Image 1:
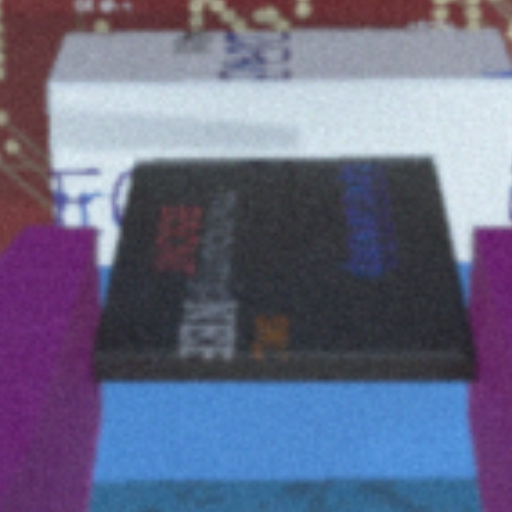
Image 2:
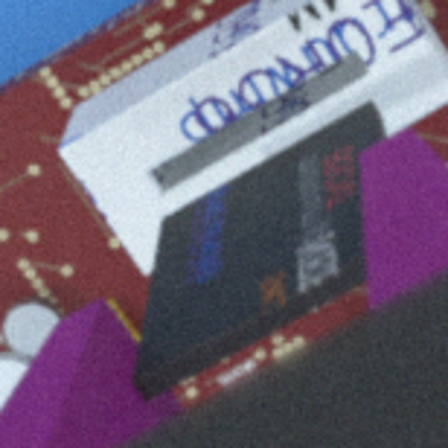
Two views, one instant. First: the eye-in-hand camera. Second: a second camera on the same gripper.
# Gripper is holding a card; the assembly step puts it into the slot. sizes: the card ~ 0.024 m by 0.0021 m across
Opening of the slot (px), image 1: (283, 175)
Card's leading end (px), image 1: (284, 176)
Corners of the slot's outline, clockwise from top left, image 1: (132, 160), (433, 157), (433, 189), (133, 192)
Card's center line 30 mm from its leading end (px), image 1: (284, 354)
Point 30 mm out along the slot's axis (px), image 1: (282, 343)
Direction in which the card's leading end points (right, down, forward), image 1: [0.00, -0.27, 0.96]
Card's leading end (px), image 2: (270, 166)
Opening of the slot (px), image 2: (259, 123)
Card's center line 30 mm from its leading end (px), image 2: (270, 309)
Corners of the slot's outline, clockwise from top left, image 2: (149, 172), (357, 50), (371, 73), (164, 194)
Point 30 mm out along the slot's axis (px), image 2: (256, 249)
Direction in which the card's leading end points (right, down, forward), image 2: [0.00, -0.27, 0.96]
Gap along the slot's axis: 6 mm
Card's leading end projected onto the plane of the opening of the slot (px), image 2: (271, 143)
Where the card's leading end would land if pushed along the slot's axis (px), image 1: (284, 147)

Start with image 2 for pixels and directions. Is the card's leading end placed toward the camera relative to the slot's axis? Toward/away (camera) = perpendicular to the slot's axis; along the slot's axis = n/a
No

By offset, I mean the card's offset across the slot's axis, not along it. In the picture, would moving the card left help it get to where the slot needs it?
Yes
